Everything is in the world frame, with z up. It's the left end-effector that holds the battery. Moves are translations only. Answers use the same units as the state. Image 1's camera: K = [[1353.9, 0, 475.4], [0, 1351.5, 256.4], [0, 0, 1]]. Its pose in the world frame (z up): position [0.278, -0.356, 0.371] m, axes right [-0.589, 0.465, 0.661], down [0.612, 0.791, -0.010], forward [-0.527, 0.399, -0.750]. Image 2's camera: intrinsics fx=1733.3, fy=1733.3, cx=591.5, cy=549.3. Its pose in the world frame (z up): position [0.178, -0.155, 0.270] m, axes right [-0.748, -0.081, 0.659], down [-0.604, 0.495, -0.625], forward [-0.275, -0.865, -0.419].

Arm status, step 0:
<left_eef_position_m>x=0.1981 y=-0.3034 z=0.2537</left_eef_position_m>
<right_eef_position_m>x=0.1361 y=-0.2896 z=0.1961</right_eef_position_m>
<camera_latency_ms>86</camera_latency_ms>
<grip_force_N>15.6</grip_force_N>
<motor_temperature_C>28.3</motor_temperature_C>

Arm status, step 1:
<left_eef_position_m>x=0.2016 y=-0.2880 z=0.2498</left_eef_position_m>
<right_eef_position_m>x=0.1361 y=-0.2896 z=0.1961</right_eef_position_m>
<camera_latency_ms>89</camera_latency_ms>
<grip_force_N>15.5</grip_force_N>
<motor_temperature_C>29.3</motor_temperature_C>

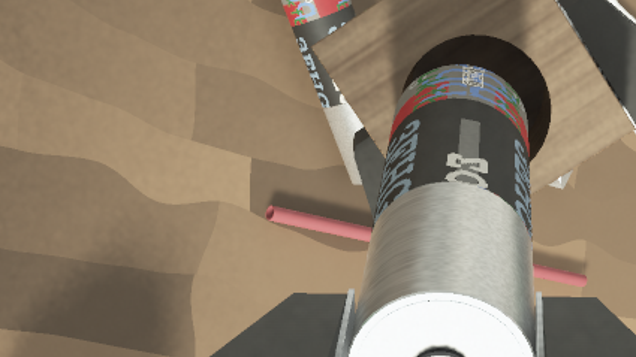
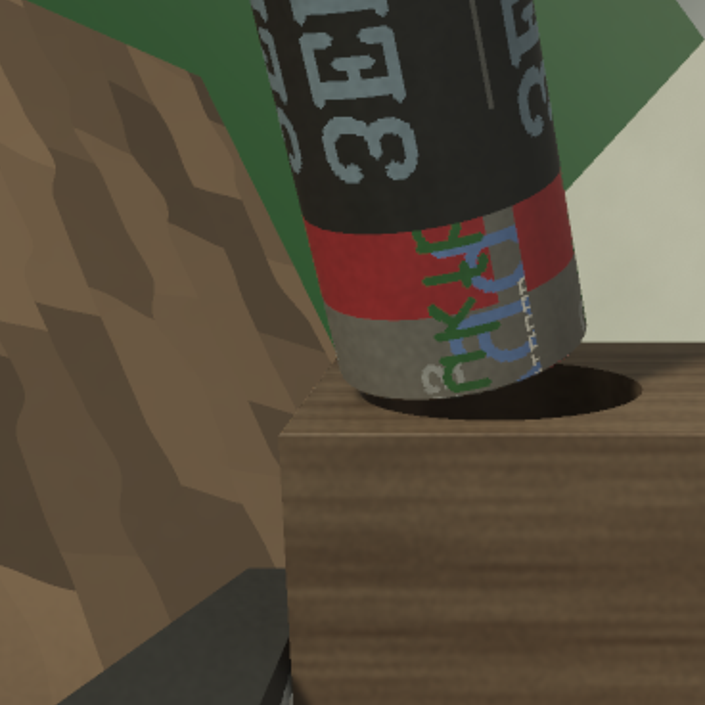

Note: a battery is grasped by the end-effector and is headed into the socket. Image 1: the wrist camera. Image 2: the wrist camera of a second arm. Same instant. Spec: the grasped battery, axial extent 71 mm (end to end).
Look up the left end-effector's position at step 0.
x=0.1981 y=-0.3034 z=0.2537

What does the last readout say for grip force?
15.5 N

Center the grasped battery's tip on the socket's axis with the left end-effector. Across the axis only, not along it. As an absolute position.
x=0.1992 y=-0.2888 z=0.2517
